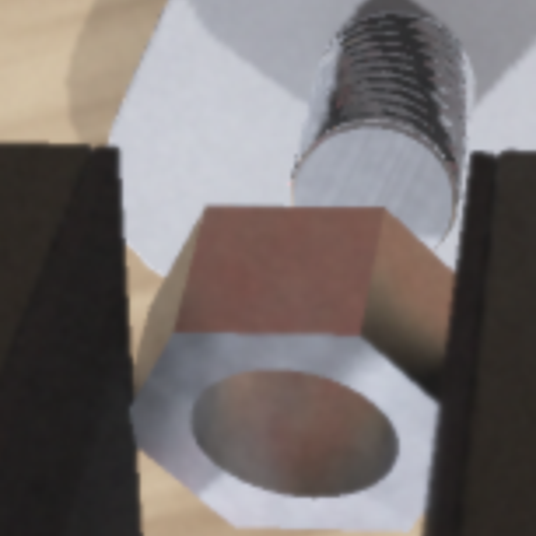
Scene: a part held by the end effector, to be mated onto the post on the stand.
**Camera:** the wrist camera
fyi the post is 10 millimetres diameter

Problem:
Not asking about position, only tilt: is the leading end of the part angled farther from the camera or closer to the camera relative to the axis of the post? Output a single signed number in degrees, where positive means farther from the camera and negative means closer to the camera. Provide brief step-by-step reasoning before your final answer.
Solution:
Leading end at (322, 304)
10 mm back along its center line: (289, 459)
If it were straight, that would be at (302, 399)
The difference has a component of 70.2 px farther from the camera
At about 17.58 px/mm, that's 70.2 / 17.58 = 4.0 mm
Its rear end leans asin(4.0 / 10) = 24° that way, so its leading end points closer to the camera
=> -24

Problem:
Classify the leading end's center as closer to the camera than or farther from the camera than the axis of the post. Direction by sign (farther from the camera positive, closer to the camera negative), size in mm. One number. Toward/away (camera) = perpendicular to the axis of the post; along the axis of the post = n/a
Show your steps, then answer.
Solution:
Leading end at (322, 304), post at (373, 200)
Gap along the axis ≈ 15.7 mm
Pushed straight on, it lands at (349, 175)
Its miss has a component of 19.7 px closer to the camera
Scale that way ≈ 15.83 px/mm
Offset = 19.7 / 15.83 = 1.2 mm
=> -1.2
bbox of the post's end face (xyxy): [289, 123, 457, 275]
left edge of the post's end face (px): (290, 183)
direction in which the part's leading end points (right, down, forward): [0.12, -0.72, 0.68]
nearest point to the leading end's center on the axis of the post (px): (348, 330)
